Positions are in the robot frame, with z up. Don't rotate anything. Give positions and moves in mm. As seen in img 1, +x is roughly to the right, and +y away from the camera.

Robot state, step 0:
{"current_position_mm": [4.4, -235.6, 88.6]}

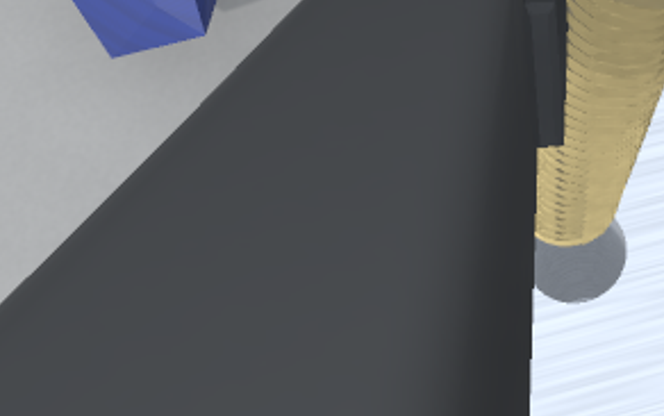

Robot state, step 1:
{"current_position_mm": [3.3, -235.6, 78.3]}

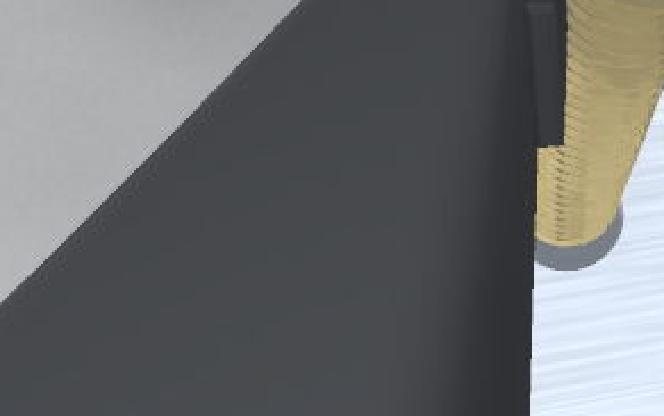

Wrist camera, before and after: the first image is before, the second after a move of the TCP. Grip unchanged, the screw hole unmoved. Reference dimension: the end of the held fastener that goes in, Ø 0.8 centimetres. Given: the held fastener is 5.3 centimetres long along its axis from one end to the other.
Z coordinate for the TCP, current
78.3 mm
